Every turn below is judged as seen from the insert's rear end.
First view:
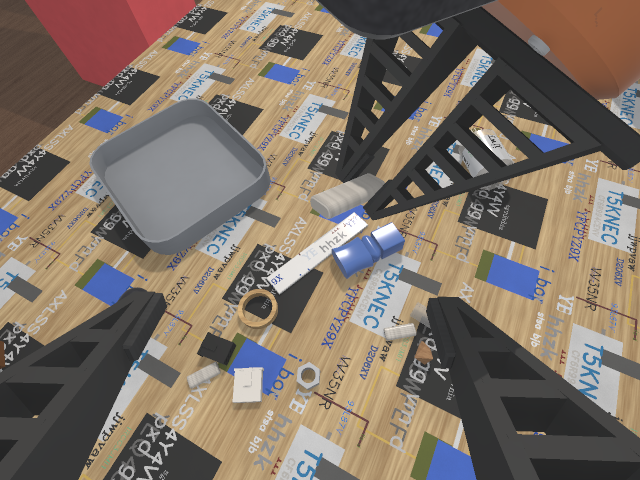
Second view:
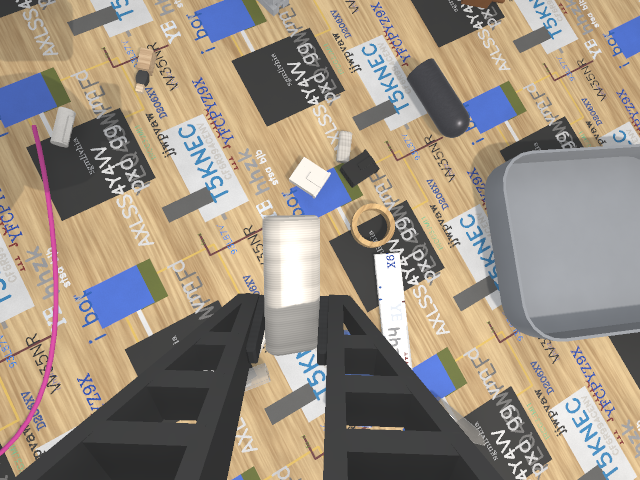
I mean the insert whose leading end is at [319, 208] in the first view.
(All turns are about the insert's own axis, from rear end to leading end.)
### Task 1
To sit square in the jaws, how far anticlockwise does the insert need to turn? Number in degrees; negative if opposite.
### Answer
23

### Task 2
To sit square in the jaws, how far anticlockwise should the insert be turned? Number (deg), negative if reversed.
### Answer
23
